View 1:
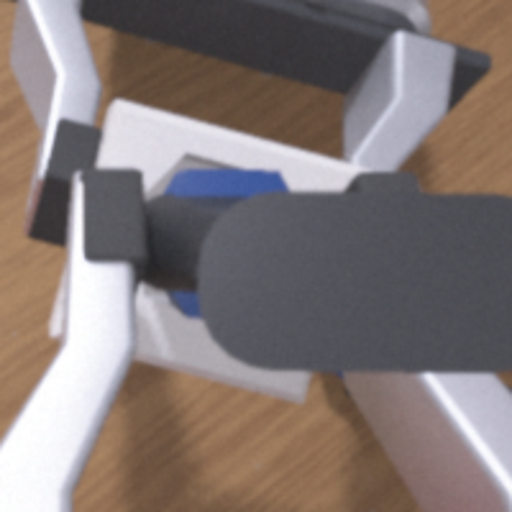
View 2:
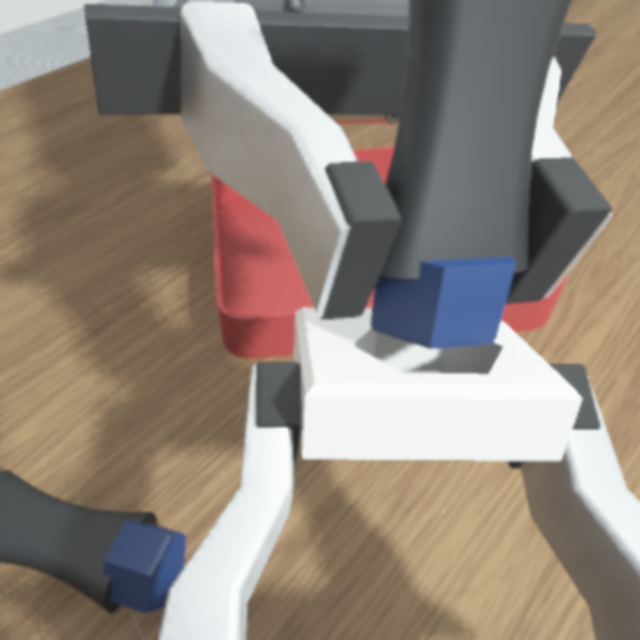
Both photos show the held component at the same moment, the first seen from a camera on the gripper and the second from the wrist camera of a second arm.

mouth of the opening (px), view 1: (207, 237)
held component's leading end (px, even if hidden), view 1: (212, 239)
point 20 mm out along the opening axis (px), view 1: (234, 243)
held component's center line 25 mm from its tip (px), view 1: (247, 248)
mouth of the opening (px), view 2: (427, 345)
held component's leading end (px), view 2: (431, 325)
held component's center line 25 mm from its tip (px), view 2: (453, 203)
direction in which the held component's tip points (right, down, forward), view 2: [-0.01, 0.86, 0.51]
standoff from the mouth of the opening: 4.6 mm
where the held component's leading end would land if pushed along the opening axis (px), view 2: (428, 345)
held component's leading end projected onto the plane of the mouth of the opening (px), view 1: (206, 238)
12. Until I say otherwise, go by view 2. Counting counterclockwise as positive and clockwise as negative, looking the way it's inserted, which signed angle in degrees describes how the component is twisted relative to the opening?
14°
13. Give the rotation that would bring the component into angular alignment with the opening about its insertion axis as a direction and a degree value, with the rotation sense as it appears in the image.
clockwise 14 deg
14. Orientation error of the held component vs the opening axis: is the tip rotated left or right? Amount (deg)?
left, 1 degree
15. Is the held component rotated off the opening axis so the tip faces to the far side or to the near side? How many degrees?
0 degrees
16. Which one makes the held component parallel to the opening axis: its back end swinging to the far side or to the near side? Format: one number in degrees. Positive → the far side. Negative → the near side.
0
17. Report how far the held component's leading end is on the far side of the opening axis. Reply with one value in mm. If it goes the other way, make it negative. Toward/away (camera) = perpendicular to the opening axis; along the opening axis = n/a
0.3
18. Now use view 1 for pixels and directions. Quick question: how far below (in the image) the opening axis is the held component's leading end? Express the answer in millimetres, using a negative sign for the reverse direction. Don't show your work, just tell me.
0.2
